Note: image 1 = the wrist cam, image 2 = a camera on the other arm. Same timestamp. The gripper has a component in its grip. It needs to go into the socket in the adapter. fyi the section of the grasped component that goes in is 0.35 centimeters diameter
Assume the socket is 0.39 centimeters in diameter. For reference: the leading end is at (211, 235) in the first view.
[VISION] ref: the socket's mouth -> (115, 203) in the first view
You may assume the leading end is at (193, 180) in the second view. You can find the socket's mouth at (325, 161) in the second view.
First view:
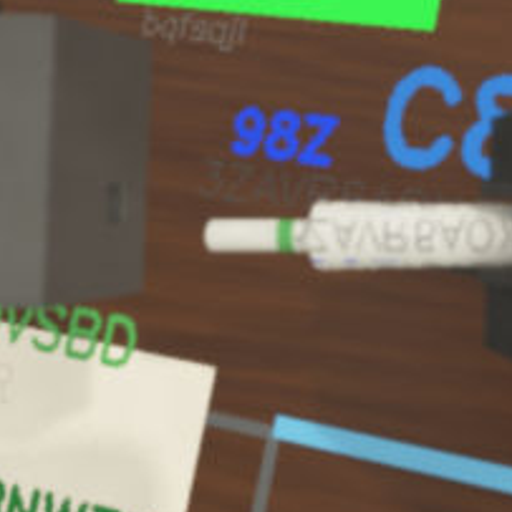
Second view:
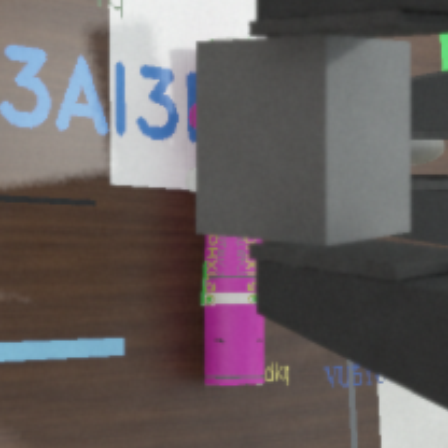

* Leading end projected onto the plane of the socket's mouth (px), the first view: (209, 235)
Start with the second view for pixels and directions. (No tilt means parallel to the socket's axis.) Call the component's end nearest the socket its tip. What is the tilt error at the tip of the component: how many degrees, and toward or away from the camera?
2° away from the camera
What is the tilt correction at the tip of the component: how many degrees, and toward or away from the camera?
2° toward the camera
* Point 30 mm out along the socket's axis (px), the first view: (433, 216)
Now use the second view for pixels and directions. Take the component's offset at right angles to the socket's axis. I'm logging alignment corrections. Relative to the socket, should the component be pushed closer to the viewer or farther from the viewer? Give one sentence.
It should be pushed closer to the viewer.
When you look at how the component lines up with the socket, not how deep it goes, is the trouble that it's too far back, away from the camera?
Yes
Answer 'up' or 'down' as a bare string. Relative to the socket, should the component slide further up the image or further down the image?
up
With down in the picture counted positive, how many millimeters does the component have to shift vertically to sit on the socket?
-1.3 mm
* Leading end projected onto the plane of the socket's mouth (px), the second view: (192, 180)
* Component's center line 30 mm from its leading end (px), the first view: (479, 235)
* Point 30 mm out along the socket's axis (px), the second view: (435, 153)
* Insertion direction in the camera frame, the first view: [-0.98, -0.03, 0.21]
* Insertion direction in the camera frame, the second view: [-0.63, 0.00, -0.77]
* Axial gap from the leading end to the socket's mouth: 0.2 mm
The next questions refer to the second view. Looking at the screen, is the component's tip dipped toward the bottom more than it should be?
Yes
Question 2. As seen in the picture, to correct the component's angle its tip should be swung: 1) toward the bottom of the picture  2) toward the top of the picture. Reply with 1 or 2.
2
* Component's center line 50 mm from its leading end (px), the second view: (379, 154)
